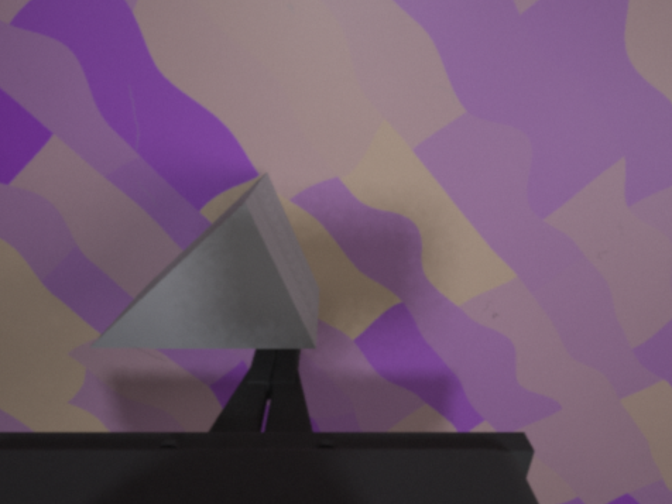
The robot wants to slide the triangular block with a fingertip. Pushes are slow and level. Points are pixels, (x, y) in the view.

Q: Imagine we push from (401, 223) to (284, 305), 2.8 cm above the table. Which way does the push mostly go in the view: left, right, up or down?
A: left

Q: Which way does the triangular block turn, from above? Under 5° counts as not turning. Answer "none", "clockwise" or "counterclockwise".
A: clockwise
